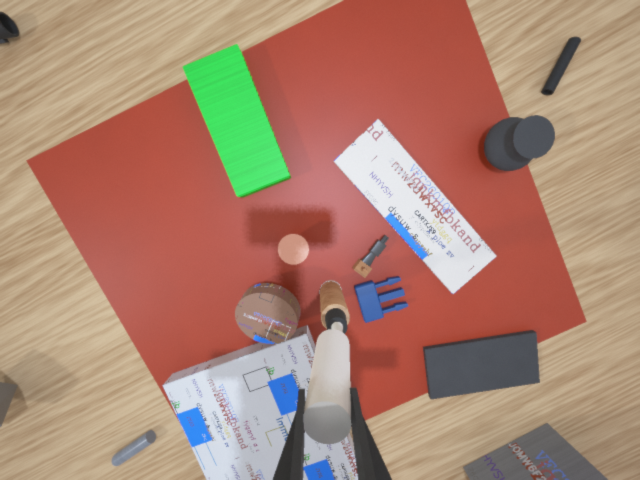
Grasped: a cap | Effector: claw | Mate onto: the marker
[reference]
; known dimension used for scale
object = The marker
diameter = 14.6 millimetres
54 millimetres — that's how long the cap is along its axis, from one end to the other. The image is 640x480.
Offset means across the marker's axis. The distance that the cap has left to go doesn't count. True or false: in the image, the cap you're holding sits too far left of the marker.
True

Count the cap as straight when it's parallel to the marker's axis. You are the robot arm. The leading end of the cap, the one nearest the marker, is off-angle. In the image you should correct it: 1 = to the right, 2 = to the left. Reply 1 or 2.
2

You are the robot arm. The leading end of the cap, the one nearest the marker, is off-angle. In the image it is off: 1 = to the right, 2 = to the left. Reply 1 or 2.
1

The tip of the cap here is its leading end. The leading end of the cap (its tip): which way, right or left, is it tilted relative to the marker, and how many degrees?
Right, 6°

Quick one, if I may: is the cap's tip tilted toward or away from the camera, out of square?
Toward

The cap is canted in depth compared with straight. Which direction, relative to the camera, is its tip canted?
Toward the camera
